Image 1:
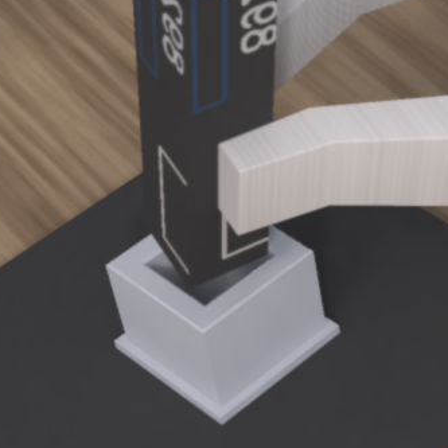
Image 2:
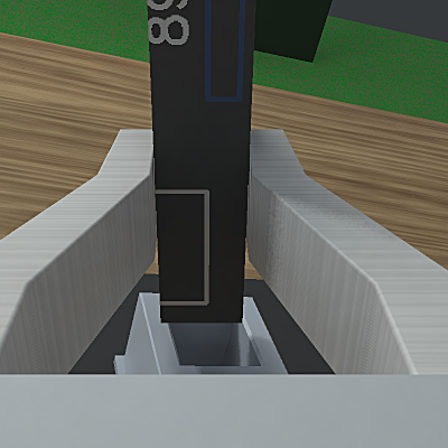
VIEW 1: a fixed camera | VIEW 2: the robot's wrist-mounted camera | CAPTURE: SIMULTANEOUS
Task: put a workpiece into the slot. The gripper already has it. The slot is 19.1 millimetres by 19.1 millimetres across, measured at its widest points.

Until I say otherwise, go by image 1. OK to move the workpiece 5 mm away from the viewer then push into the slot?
No. Tilt the workpiece's tail end 7 deg to the left and 12 deg away from the viewer, pivoting on its tip. Roll it 13 deg anticlockwise, as seen from its tail end. Then make that move, and push it straight in.

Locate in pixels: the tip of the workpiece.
(207, 241)

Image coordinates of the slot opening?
(209, 257)

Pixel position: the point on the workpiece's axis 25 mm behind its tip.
(206, 162)

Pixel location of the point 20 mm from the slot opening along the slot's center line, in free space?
(192, 184)

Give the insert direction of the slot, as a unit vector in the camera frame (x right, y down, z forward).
[0.03, 0.69, 0.73]

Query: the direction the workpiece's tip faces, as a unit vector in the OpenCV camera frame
[-0.15, 0.56, 0.82]

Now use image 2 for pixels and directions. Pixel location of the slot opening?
(212, 334)

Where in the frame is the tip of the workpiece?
(201, 297)

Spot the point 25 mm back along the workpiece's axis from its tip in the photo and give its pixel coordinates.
(201, 204)

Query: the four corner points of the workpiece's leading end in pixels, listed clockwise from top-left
(164, 273), (238, 273), (242, 323), (160, 323)

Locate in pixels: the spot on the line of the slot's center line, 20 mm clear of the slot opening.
(233, 265)

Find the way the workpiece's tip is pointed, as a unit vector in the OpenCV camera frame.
[0.00, 0.87, 0.50]

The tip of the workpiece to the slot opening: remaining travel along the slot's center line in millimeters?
9 mm

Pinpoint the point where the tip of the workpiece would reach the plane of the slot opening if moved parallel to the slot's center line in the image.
(193, 327)

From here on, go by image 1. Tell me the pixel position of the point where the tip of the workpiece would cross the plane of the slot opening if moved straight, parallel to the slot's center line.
(214, 272)
